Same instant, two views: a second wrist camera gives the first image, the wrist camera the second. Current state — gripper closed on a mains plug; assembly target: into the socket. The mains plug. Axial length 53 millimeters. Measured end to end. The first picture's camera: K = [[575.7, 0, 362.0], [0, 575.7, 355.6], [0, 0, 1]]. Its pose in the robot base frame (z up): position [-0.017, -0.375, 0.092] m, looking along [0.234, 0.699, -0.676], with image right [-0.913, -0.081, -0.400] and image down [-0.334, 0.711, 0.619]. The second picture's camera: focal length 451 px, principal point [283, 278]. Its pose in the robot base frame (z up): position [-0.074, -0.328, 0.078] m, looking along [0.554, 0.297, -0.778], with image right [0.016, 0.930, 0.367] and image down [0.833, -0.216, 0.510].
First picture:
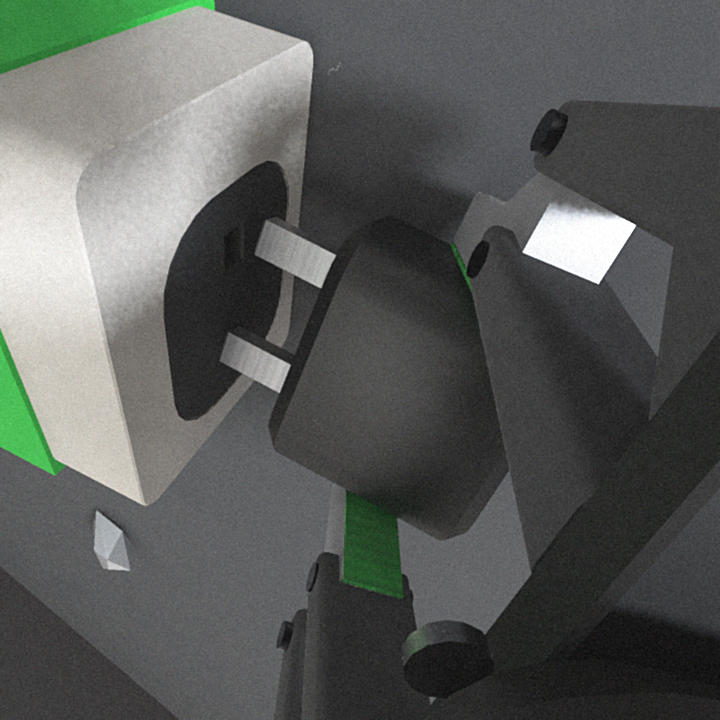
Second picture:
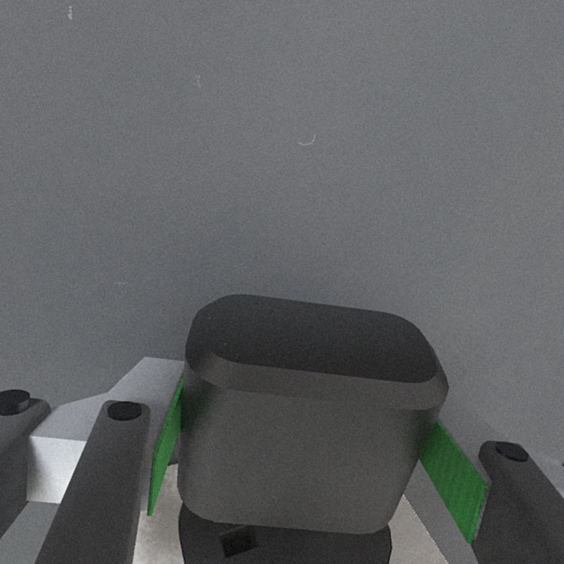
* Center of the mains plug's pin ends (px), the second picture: [275, 520]
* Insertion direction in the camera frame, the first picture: [-0.90, -0.39, 0.18]
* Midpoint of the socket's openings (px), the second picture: [284, 523]
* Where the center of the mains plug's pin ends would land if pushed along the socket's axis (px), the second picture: [275, 523]
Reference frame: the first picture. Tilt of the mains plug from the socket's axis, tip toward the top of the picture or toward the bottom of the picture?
Up
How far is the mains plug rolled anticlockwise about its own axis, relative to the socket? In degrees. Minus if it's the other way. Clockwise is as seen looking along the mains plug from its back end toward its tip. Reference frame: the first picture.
-21
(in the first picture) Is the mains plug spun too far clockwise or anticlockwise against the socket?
clockwise
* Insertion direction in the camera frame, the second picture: [-0.06, 0.85, 0.53]
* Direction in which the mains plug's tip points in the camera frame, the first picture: [-0.88, -0.46, 0.10]
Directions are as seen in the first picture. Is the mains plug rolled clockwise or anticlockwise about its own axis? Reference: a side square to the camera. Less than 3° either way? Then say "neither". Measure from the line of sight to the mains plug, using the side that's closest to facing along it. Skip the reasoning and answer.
Anticlockwise
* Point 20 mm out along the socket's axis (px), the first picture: [334, 341]
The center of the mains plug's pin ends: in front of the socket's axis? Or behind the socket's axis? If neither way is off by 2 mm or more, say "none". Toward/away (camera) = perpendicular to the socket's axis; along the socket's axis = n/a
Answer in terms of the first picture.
none
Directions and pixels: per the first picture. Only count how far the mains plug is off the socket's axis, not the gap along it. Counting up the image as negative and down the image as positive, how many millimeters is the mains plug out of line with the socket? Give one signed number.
-2 mm
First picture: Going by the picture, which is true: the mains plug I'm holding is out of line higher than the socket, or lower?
higher
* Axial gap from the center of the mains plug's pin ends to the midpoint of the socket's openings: 2 mm
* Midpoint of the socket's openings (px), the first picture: [234, 298]
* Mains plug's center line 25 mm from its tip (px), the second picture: [293, 445]
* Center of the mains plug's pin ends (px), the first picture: [244, 290]
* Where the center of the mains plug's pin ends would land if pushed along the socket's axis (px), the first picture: [236, 287]
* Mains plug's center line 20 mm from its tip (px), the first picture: [343, 342]
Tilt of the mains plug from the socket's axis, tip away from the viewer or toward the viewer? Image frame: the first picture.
Toward
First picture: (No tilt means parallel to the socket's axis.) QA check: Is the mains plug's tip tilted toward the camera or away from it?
The tip is tilted 5° toward the camera.
